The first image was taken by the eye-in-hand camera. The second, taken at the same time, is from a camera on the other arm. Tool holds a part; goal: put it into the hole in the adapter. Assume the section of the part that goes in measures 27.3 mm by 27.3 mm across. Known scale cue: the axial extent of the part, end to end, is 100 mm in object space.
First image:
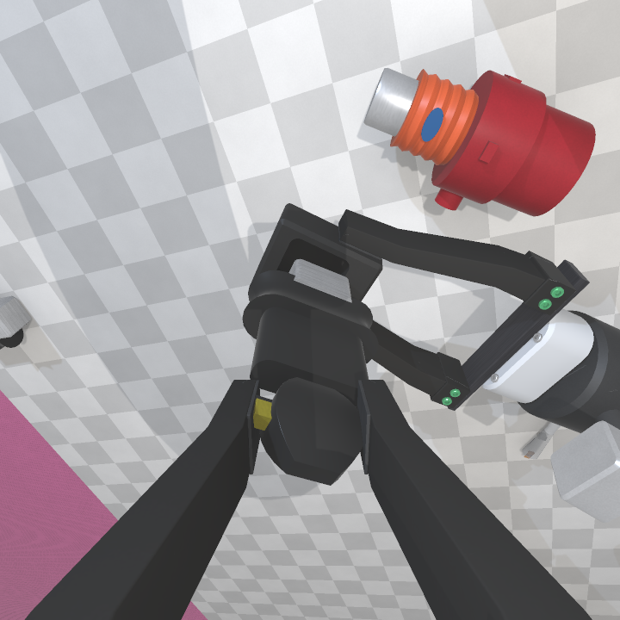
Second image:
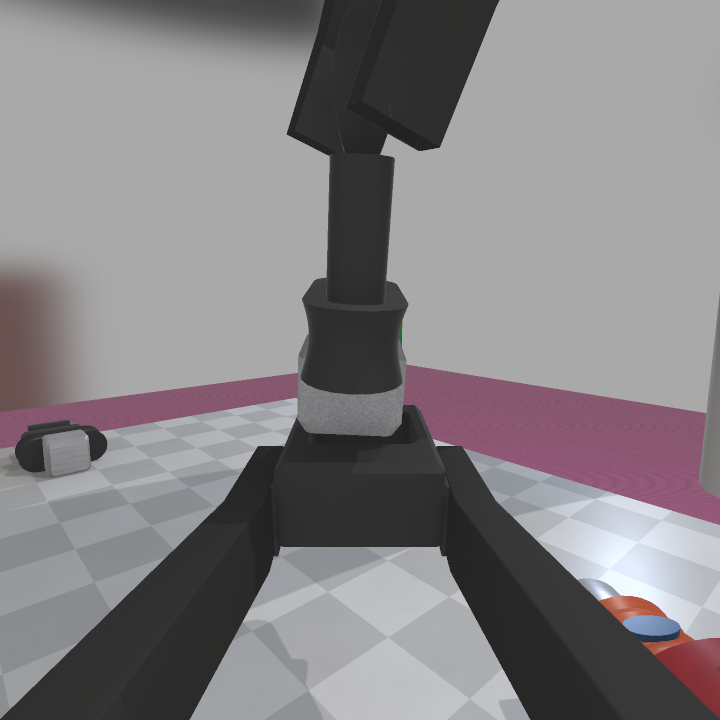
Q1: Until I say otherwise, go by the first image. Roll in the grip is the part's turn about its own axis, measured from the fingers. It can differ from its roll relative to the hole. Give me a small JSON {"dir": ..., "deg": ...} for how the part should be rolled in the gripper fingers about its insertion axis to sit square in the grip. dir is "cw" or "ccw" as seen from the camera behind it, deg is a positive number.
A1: {"dir": "ccw", "deg": 24}
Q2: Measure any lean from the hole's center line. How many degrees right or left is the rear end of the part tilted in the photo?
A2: 6° right.
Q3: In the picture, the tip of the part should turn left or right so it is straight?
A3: right
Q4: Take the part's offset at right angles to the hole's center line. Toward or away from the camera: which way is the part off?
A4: Away from the camera
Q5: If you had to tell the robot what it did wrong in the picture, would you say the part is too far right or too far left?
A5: I'd say it's too far right.
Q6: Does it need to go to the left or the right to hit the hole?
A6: left
